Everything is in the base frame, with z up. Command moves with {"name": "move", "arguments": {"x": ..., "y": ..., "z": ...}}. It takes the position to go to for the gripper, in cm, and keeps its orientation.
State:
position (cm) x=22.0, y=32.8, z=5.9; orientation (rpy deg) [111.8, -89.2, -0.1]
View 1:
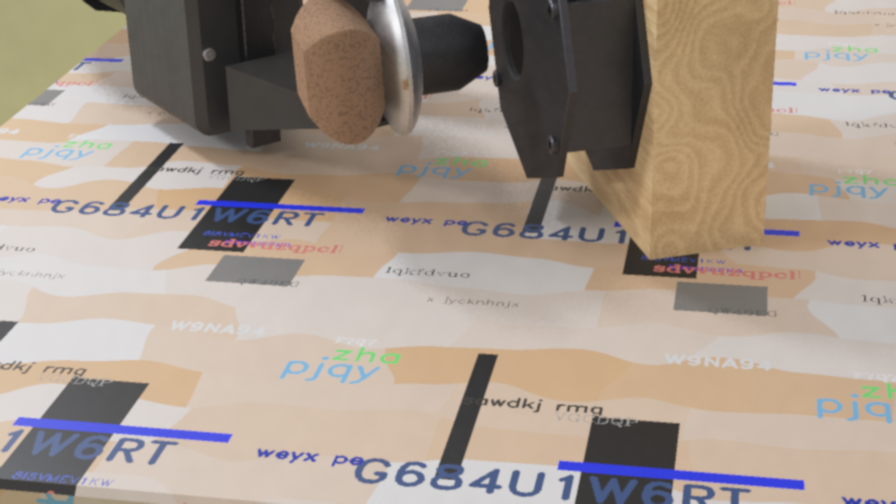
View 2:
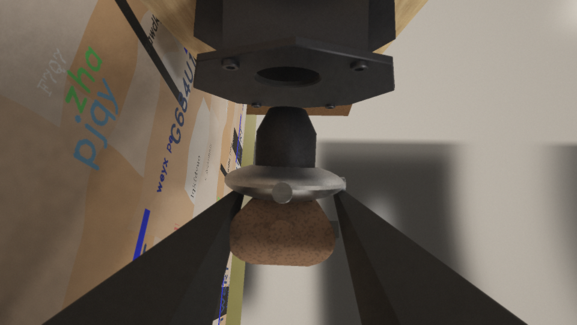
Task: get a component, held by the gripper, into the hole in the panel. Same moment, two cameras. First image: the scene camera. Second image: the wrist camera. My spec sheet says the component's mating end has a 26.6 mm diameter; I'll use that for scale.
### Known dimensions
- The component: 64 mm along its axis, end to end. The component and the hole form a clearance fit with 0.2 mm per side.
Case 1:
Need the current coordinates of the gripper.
x=22.0, y=32.8, z=5.9
